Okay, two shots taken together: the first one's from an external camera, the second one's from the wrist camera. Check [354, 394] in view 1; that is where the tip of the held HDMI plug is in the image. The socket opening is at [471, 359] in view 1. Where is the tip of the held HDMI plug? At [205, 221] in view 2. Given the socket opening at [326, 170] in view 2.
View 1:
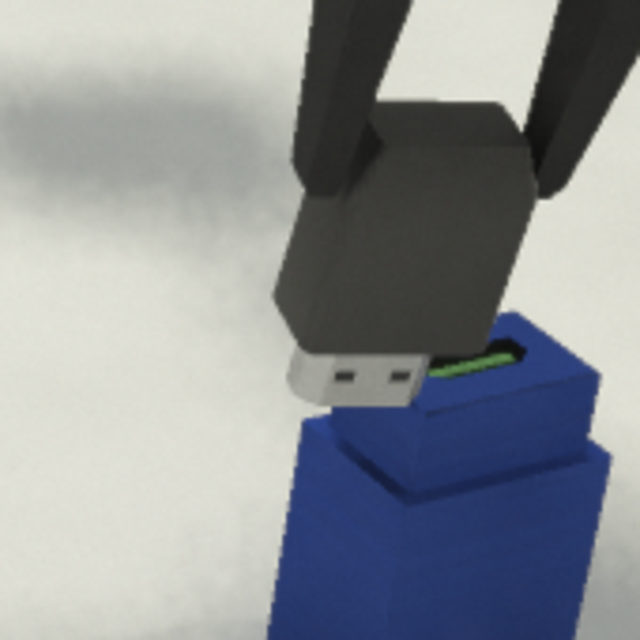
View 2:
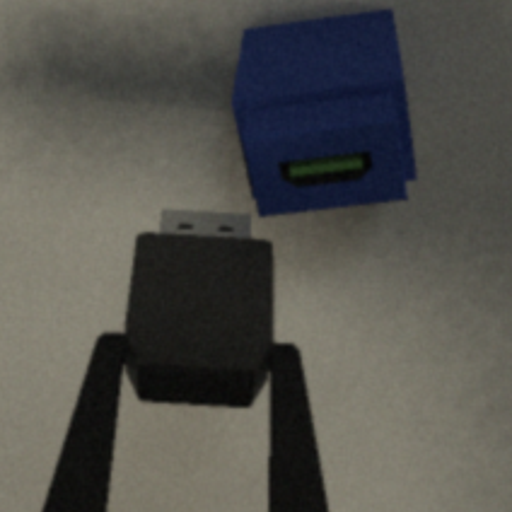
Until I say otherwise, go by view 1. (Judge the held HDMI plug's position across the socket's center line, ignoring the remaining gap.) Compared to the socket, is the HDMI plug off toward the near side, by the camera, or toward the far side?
Toward the near side, 17.0 mm.
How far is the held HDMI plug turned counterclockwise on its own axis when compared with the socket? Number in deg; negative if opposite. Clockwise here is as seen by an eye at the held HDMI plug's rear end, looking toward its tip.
-15
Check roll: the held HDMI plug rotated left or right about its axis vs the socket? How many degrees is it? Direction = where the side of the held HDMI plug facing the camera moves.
15° left
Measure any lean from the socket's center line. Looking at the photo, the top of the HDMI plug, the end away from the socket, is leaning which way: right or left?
right
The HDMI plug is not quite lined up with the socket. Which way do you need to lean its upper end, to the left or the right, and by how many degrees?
To the left, 7°
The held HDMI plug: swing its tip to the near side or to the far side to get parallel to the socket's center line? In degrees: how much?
5° to the near side
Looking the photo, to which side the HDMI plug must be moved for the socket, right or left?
Right
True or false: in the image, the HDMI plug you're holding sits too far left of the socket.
True
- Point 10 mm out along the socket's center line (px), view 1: [486, 279]
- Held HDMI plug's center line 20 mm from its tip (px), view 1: [404, 242]
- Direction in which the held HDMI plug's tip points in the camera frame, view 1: [-0.13, 0.84, 0.53]
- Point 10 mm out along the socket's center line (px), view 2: [326, 202]
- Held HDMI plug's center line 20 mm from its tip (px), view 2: [200, 309]
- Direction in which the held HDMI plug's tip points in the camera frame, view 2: [0.08, -0.73, 0.68]
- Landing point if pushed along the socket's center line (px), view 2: [207, 212]
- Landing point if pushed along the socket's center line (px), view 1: [350, 417]
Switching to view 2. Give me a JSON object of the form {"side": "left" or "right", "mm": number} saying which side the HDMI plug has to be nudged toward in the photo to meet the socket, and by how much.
{"side": "right", "mm": 18.0}
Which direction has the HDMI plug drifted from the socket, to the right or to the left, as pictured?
It has drifted to the left.
